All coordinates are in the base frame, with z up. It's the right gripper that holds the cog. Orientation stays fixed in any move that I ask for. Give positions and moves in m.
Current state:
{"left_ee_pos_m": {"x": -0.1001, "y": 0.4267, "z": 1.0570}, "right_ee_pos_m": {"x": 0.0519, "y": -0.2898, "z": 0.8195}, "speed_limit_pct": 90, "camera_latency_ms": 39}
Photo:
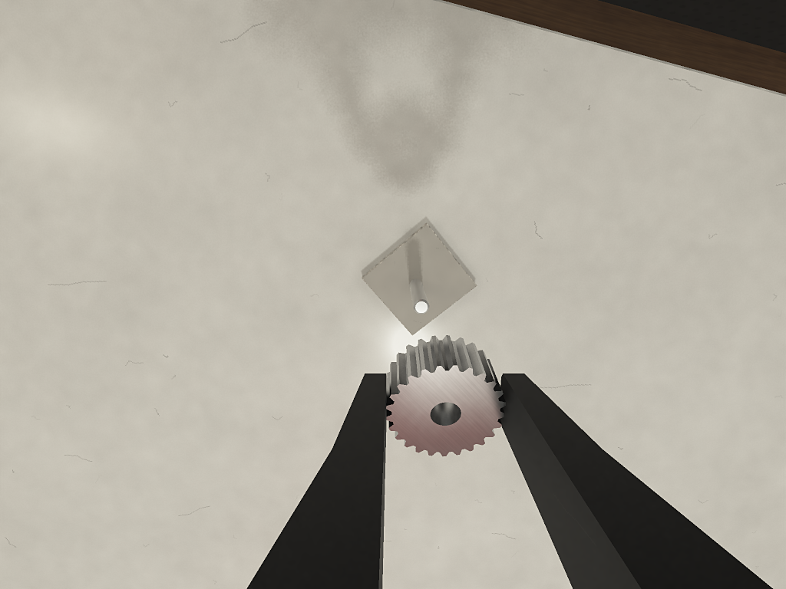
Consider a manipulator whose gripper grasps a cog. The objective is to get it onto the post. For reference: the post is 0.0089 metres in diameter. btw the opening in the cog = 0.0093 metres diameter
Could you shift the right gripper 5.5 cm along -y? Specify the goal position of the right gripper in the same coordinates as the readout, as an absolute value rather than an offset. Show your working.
Now at {"x": 0.0519, "y": -0.2898, "z": 0.8195}
Move by {"x": 0.0000, "y": -0.0550, "z": 0.0000}
x: 0.0519 + 0.0000 = 0.0519
y: -0.2898 - 0.0550 = -0.3448
z: 0.8195 + 0.0000 = 0.8195
Answer: {"x": 0.0519, "y": -0.3448, "z": 0.8195}
